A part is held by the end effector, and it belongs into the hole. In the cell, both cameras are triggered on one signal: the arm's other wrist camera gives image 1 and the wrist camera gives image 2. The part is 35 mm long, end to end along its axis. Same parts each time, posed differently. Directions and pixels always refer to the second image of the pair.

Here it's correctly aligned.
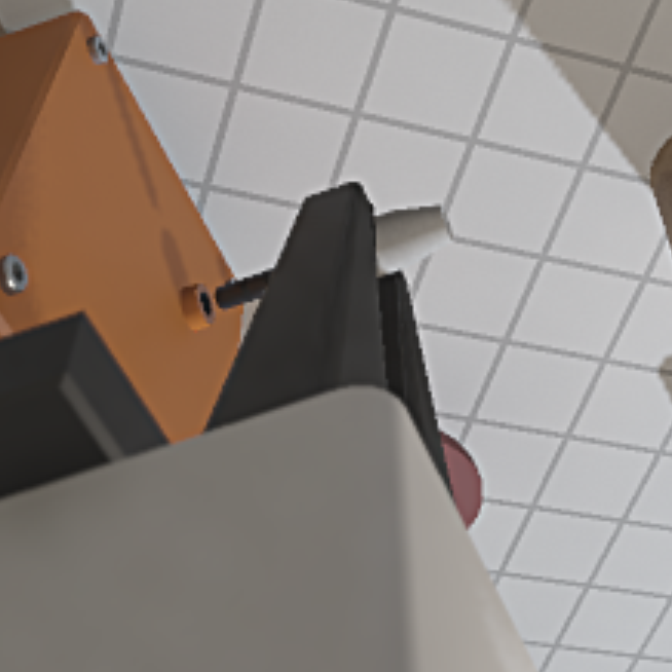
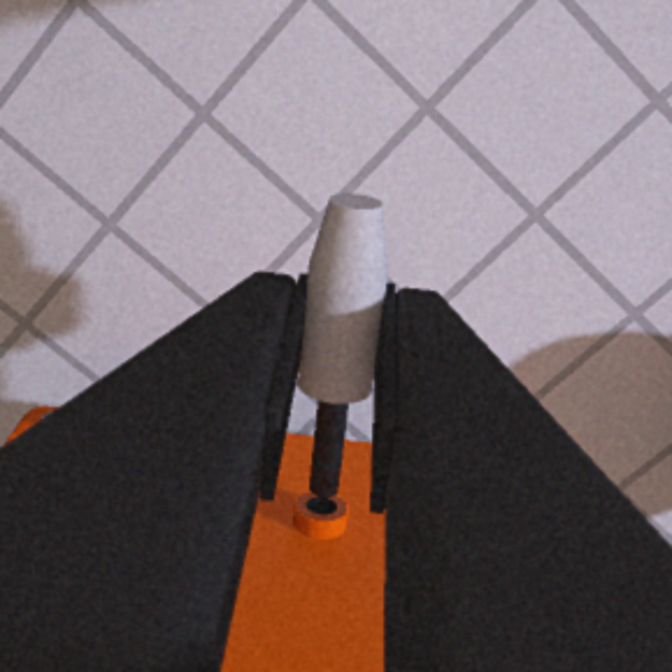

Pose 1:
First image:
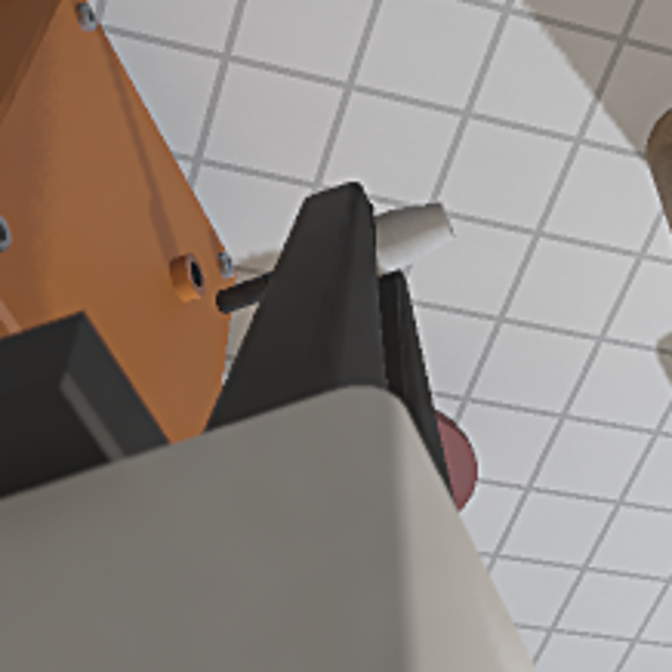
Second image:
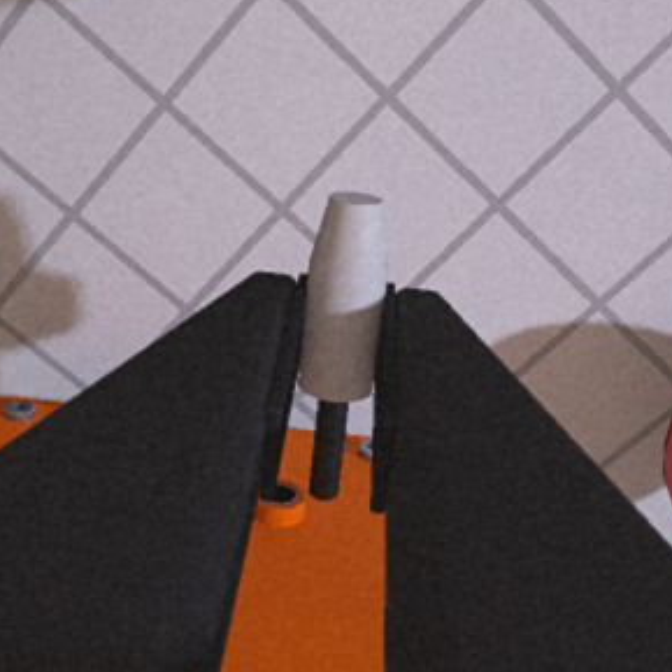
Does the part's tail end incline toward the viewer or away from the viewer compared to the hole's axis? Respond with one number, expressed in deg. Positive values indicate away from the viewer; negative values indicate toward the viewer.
+3
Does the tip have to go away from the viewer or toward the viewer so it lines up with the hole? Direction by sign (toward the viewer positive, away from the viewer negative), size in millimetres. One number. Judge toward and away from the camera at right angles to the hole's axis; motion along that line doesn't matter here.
-2
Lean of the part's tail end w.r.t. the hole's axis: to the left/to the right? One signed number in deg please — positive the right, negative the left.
0
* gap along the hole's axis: 1 mm

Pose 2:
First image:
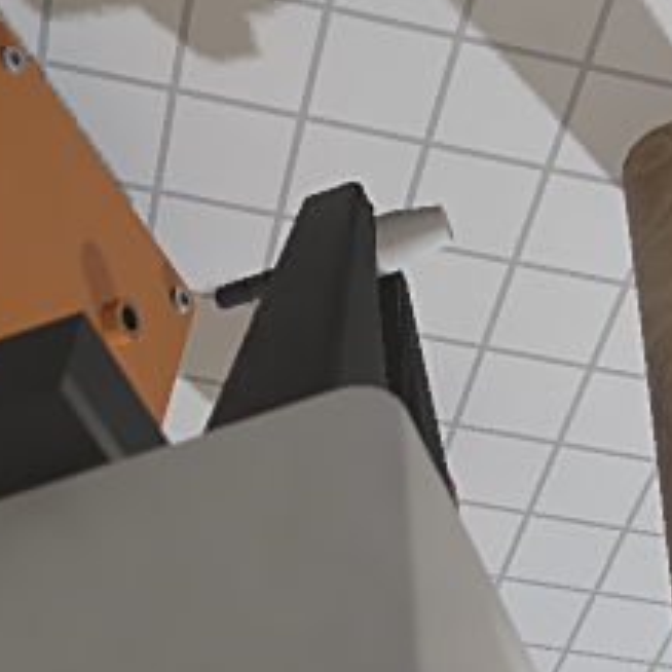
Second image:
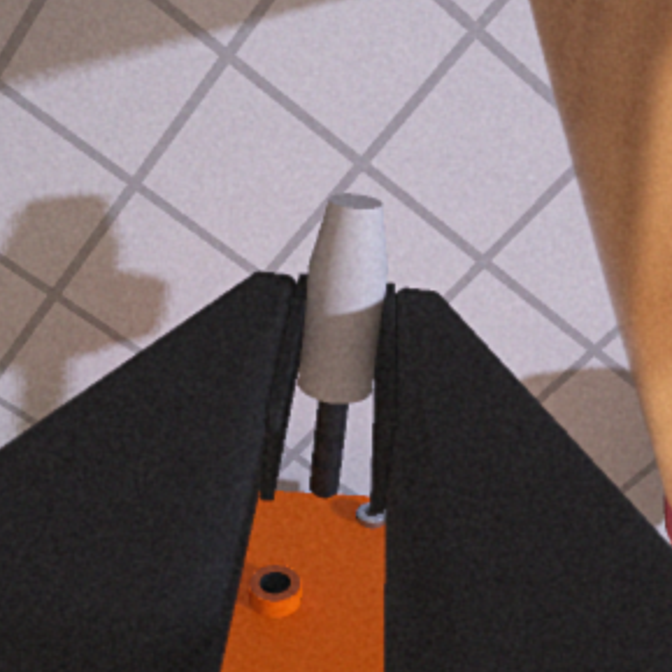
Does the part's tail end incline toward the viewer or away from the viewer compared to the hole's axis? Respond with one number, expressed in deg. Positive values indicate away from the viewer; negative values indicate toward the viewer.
+5
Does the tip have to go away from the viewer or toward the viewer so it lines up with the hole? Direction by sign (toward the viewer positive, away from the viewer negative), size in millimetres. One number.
+4
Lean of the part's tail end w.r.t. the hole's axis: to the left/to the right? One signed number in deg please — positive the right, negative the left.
+4
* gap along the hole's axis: 10 mm
